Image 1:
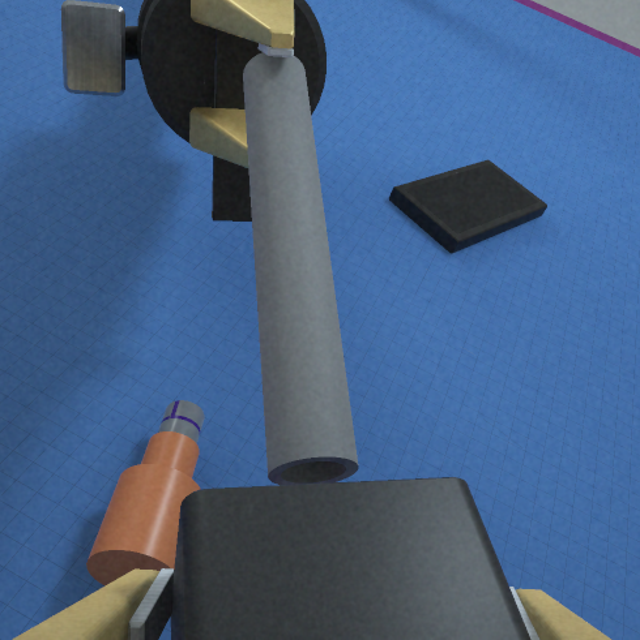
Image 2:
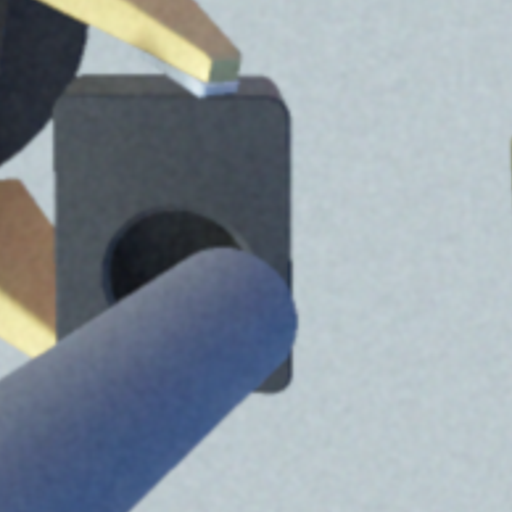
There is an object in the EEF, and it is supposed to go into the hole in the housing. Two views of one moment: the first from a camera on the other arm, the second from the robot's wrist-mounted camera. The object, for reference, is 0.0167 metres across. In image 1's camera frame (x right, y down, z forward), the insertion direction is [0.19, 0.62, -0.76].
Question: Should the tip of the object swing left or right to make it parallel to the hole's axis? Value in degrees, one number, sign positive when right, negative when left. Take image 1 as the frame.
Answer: 6

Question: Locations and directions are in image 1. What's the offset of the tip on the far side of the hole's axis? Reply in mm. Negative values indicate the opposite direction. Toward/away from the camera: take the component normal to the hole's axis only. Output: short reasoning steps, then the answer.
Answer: Image 1: tip at (313, 472), hole at (346, 546)
Image 2: tip at (230, 313), hole at (178, 279)
Let g be the gap along the axis, d the offset away from image 1's camera, and s the offset to the right in image 1
s ≈ -2.7 mm
In image 1 it looks 13.7 mm out along the axis: 0.87 g - 0.49 d - 0.01 s = 13.7
In image 2 it looks 6.5 mm across the axis (right is positive): 0.96 d - 0.27 s = 6.5
Solving: g = 19.1 mm, d = 6.0 mm
Final answer: 6.0

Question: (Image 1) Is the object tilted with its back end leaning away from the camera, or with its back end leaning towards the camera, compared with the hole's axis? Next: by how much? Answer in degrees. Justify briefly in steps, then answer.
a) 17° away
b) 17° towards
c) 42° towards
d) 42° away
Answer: Tip at (313, 472)
50 mm back along its center line: (291, 252)
If it were straight, that would be at (277, 299)
The difference has a component of 50.6 px towards the camera
At about 3.38 px/mm, that's 50.6 / 3.38 = 15.0 mm
Its back end leans asin(15.0 / 50) = 17° that way, so its tip points away from the camera
Final answer: b

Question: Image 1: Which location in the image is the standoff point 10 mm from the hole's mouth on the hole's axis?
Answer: (333, 492)

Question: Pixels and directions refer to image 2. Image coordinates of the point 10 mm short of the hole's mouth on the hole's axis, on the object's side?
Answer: (178, 297)

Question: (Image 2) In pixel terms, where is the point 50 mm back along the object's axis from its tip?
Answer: (73, 437)

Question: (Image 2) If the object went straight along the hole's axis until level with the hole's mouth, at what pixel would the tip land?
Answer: (226, 276)

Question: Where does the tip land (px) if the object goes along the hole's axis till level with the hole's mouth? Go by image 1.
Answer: (333, 569)
